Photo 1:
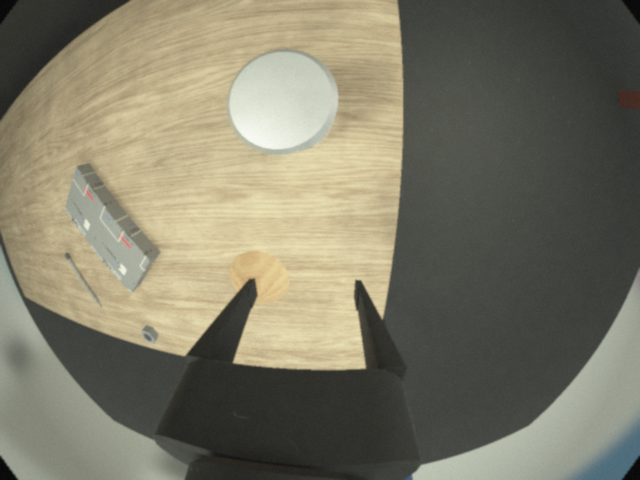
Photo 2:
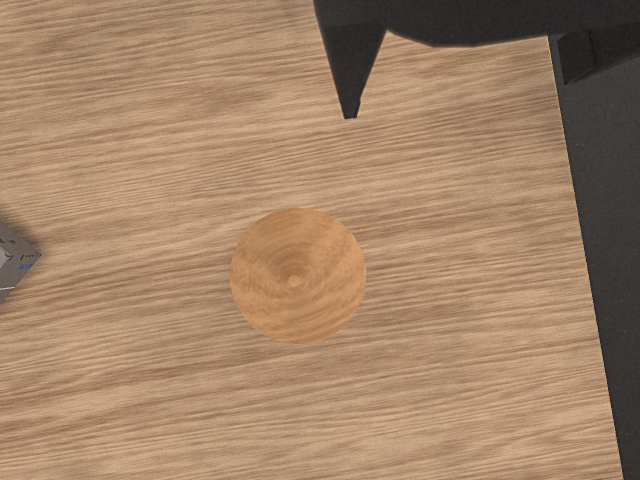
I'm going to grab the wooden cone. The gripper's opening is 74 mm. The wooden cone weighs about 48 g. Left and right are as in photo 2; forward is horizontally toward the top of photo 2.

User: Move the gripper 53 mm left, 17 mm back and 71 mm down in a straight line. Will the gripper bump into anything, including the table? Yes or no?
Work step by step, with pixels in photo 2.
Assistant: Path of the gripper's tip: [456, 79] to [310, 164]
Height above the table: 115 mm to 43 mm
Nothing is in the way.
Answer: No
